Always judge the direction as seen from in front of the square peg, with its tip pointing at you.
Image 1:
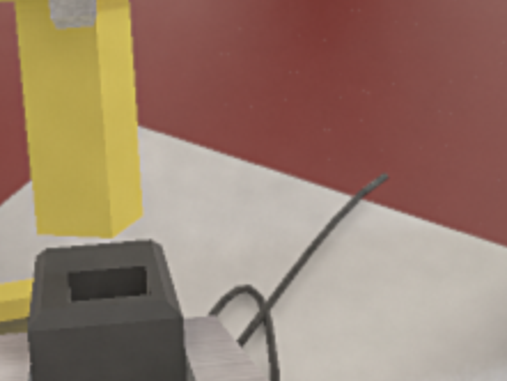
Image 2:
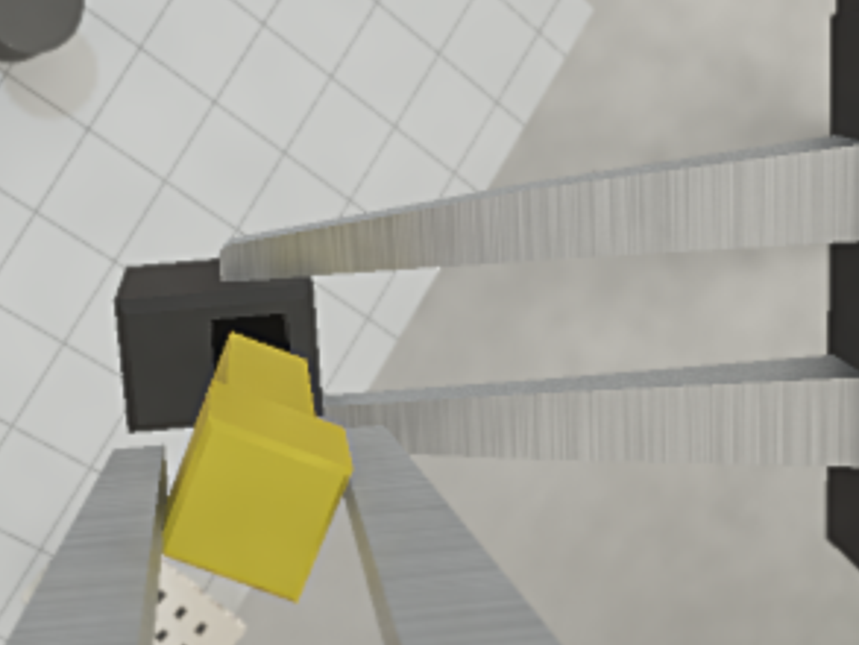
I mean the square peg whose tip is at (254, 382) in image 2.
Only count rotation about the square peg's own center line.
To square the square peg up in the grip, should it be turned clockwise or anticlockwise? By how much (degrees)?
Clockwise, 26°
